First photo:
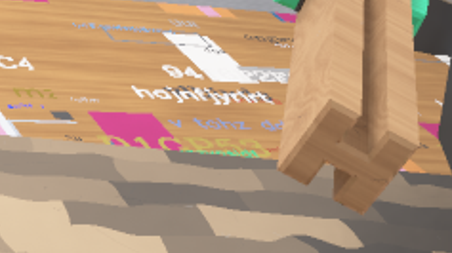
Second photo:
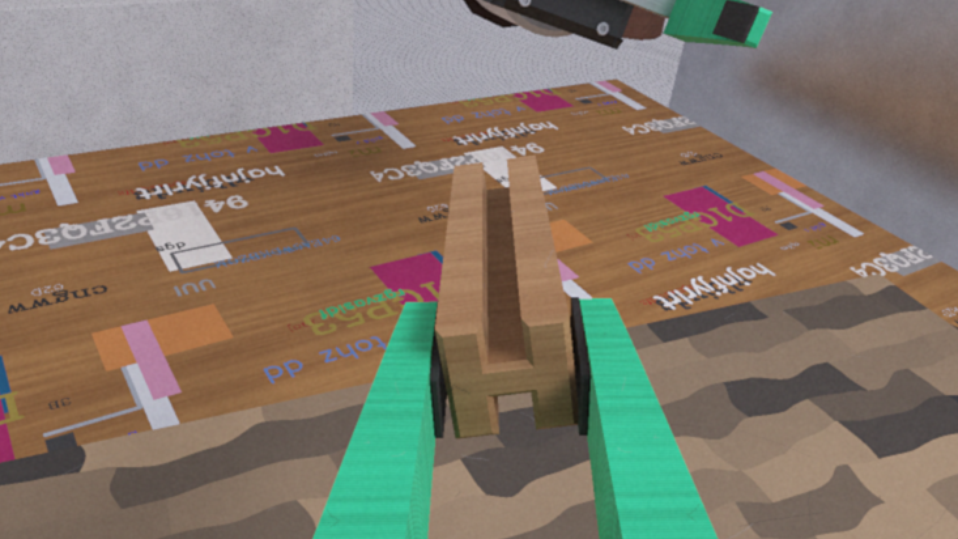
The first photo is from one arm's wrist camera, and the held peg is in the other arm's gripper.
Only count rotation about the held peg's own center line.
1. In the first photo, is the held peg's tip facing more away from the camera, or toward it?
Toward
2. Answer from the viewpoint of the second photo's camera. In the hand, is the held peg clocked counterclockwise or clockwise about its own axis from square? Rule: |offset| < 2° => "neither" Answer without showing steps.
Counterclockwise
